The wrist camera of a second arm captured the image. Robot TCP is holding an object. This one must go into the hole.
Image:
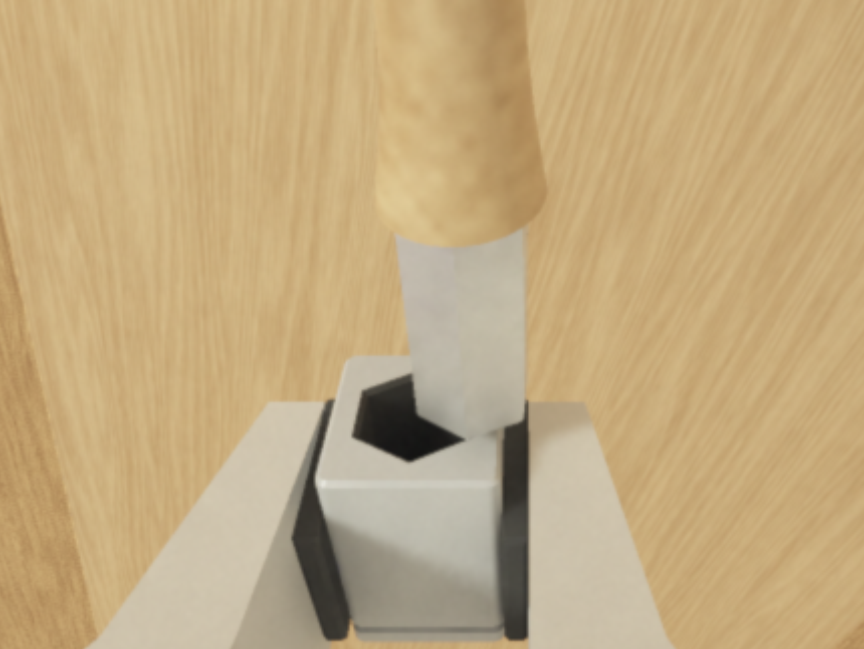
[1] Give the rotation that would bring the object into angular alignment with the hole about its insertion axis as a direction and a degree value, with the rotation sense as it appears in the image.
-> anticlockwise 4.1 deg
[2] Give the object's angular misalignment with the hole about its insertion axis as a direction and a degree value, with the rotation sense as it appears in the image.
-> clockwise 4.1 deg
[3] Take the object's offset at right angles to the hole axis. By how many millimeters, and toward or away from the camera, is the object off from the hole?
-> 1.0 mm toward the camera.
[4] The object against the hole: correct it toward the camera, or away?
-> away
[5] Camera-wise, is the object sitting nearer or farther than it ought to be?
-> nearer
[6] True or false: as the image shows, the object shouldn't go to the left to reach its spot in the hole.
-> False
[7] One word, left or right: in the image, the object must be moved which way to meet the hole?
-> left
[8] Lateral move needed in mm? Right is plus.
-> -5.0 mm
